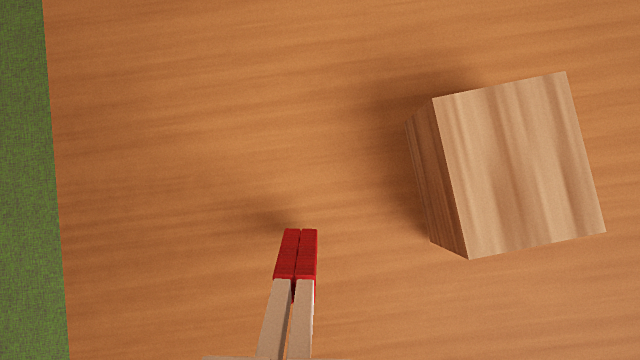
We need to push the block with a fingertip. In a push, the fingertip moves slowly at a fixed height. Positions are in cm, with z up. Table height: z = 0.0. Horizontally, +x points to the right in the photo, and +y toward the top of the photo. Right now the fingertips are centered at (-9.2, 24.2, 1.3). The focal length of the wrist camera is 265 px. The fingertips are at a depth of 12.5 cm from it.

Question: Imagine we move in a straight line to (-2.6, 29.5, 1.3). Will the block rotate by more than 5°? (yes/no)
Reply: yes

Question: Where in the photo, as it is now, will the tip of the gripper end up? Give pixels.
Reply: (440, 128)

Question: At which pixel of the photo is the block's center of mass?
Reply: (488, 168)
